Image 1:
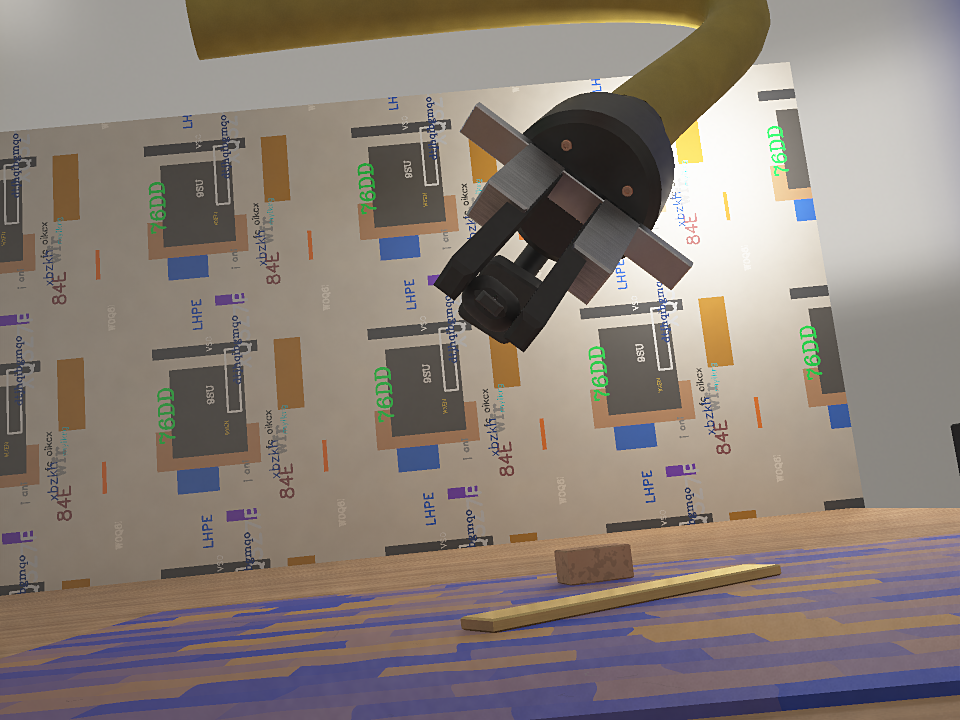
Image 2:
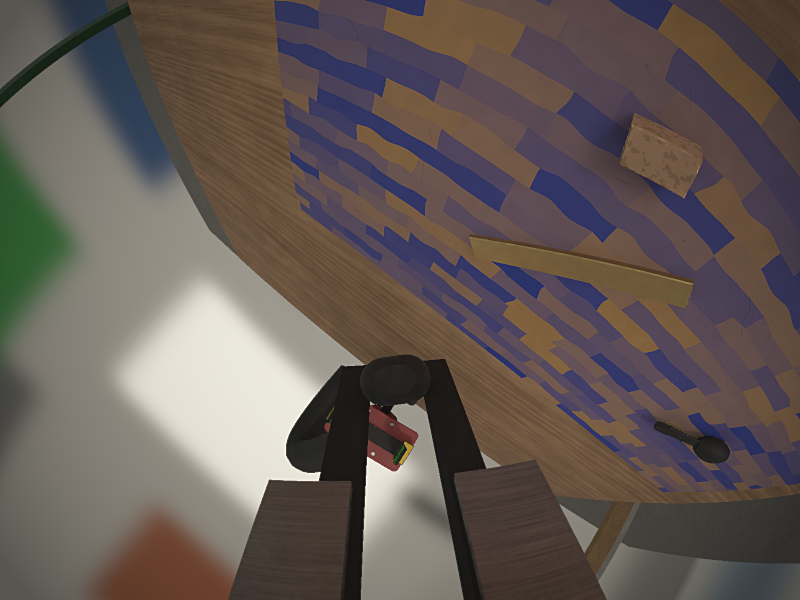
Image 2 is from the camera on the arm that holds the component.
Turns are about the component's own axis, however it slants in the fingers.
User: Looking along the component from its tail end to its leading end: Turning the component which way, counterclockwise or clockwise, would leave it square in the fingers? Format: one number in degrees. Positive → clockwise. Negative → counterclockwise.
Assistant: 4
